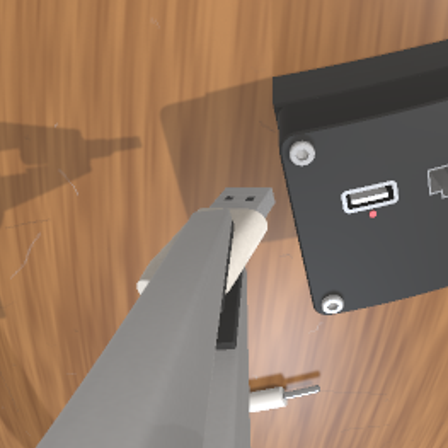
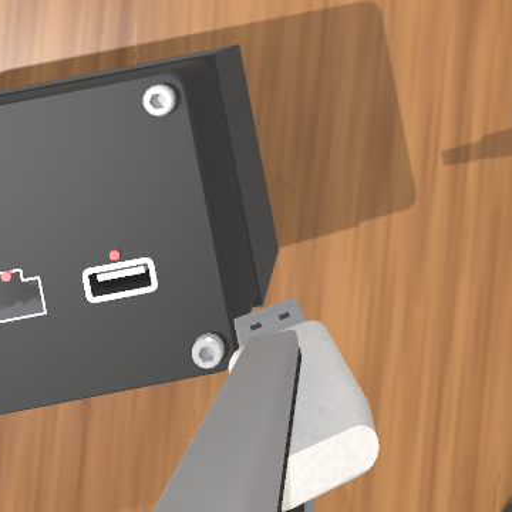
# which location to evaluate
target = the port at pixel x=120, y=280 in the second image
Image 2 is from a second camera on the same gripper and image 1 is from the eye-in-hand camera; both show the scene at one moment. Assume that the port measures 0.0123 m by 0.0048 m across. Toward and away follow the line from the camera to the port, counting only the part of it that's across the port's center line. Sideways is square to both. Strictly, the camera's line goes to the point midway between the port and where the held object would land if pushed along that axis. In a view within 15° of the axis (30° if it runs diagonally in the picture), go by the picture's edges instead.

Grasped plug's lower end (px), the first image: (250, 194)
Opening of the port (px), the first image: (370, 197)
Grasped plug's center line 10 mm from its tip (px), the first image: (234, 216)
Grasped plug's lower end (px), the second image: (266, 318)
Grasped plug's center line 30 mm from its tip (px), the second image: (304, 419)
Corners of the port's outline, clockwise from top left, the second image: (87, 274), (147, 262), (152, 285), (92, 297)
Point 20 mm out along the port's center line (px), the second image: (70, 339)
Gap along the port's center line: 5.5 mm
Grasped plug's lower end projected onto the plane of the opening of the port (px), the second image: (270, 303)
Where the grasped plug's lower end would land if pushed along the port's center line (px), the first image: (251, 184)
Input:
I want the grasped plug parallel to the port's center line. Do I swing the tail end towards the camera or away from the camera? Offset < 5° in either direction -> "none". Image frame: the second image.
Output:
Away
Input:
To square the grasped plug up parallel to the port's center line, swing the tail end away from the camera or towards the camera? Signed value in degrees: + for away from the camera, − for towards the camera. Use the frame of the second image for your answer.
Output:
12
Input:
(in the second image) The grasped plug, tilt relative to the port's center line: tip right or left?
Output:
Left
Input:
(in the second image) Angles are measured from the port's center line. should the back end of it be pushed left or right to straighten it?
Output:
left
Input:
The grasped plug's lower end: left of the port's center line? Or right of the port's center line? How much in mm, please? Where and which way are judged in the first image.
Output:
Left, 29.1 mm
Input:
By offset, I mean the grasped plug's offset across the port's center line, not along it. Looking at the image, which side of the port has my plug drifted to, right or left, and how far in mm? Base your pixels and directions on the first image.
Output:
Left, 29.1 mm
